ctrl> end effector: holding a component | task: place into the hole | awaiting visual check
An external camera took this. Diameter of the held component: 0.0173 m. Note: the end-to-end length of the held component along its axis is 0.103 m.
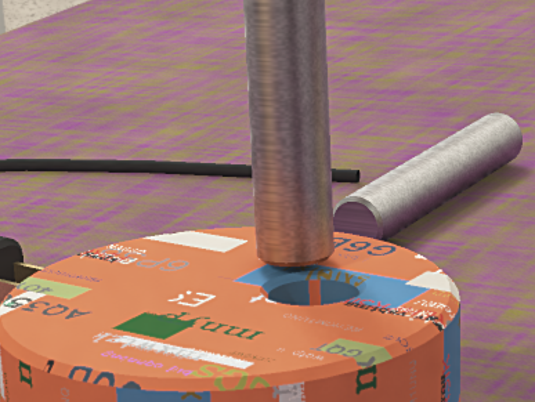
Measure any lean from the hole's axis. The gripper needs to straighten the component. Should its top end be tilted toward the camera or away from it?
toward

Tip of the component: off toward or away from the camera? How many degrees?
Toward, 3.2°

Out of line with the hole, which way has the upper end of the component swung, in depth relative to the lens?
Away from the lens

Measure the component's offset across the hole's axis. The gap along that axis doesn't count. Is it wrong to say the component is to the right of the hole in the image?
Yes

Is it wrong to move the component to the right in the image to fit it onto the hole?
No

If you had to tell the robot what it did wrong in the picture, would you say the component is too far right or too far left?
I'd say it's too far left.

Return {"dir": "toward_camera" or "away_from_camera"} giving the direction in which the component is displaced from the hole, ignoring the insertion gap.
{"dir": "away_from_camera"}
